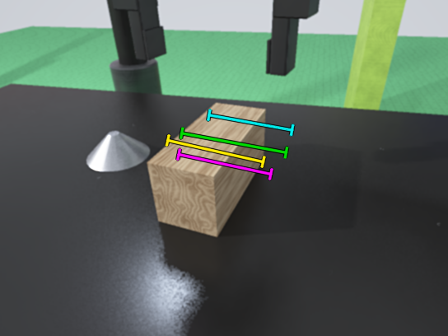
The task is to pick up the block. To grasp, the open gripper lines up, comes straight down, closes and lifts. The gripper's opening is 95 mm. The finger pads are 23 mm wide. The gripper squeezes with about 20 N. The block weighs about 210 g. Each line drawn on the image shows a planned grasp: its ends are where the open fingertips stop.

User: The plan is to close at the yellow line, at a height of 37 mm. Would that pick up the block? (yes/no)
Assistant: yes
